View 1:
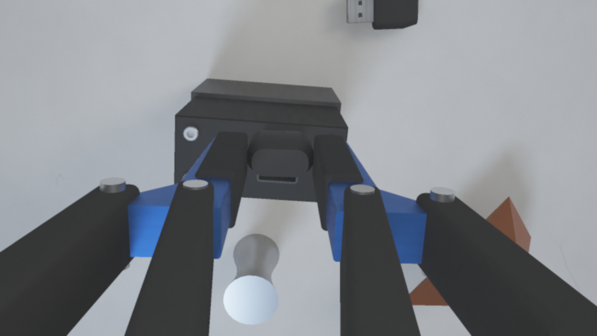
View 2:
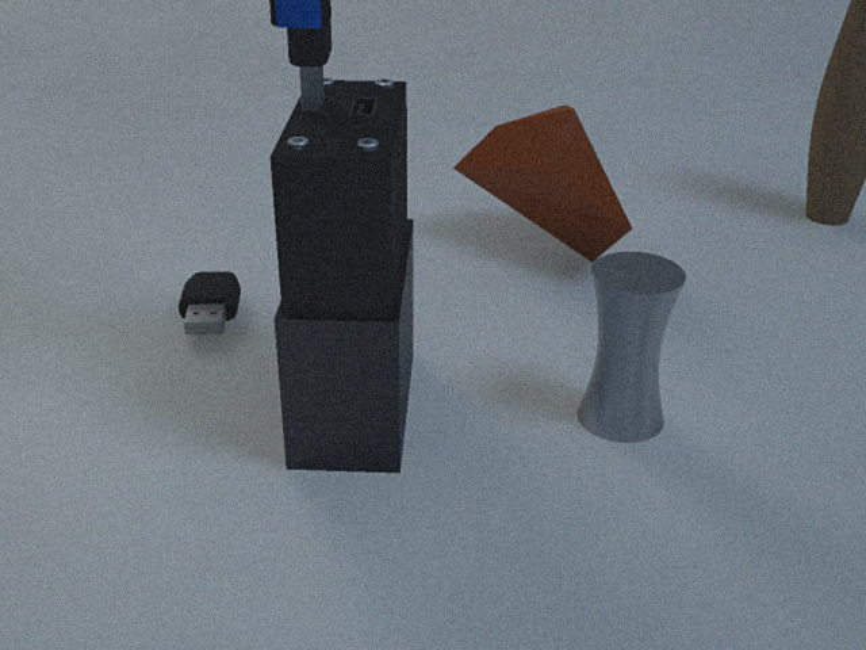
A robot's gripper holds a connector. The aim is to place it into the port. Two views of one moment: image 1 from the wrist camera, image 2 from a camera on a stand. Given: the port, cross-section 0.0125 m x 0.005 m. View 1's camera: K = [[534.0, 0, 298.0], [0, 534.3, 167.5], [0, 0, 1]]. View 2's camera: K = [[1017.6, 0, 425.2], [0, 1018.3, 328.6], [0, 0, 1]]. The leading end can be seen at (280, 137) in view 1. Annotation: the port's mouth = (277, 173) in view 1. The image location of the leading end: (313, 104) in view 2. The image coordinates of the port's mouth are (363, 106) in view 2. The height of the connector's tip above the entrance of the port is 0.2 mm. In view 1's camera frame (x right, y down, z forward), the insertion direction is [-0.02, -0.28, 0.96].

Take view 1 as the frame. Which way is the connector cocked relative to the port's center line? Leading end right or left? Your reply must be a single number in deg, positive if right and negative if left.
0

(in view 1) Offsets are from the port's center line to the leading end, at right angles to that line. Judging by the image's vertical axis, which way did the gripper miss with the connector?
Up

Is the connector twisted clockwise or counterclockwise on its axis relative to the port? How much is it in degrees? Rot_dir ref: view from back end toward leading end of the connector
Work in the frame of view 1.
2 degrees counterclockwise

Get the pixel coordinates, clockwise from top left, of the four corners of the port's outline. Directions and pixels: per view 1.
(259, 165), (296, 167), (295, 182), (258, 179)

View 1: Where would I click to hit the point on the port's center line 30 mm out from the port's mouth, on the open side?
(276, 204)

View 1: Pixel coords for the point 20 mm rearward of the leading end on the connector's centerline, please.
(280, 152)

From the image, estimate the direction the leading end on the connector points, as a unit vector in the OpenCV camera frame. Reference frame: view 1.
[-0.02, -0.28, 0.96]

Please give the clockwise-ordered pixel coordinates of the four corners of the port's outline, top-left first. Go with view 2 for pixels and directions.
(356, 98), (375, 98), (371, 114), (351, 114)

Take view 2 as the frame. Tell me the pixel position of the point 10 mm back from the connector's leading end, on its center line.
(311, 64)

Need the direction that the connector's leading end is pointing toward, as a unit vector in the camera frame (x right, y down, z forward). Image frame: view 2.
[-0.01, 0.86, 0.51]

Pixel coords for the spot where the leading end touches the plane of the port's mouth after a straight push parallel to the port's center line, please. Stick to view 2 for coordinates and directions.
(313, 105)

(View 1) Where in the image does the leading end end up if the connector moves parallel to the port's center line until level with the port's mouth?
(280, 137)
